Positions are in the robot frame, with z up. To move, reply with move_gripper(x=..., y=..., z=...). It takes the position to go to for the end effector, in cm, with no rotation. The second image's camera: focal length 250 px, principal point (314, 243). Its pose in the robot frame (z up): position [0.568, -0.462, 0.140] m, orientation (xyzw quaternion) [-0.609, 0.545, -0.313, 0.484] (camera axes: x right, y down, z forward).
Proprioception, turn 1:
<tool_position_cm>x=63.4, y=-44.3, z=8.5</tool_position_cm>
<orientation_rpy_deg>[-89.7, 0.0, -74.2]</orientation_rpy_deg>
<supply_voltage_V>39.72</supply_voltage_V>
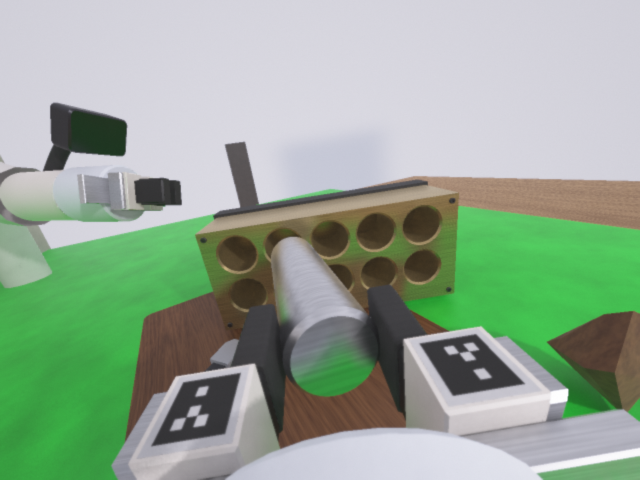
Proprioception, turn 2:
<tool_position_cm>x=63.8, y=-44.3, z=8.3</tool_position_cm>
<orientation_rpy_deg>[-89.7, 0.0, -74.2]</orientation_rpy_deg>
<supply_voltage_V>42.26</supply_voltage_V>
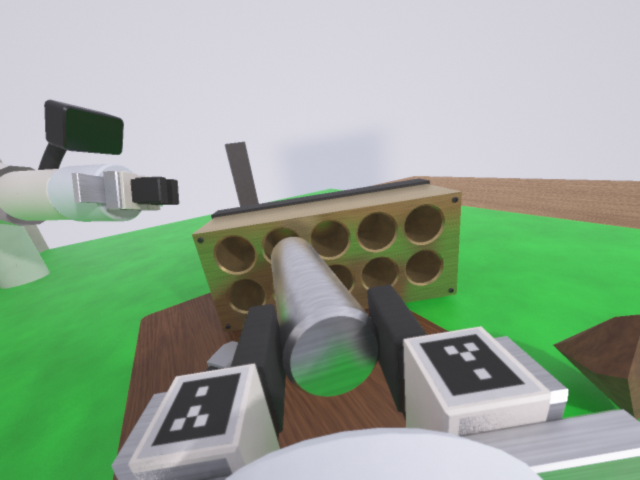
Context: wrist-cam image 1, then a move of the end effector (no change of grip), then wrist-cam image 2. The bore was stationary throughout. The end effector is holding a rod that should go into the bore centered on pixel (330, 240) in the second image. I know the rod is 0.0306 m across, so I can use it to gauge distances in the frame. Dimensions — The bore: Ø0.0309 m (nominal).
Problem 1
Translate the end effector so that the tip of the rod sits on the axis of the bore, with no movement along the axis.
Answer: move_gripper(x=64.6, y=-47.1, z=8.2)
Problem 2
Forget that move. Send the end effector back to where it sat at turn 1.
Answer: move_gripper(x=63.4, y=-44.3, z=8.5)
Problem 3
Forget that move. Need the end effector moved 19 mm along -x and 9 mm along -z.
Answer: move_gripper(x=61.9, y=-44.3, z=7.4)
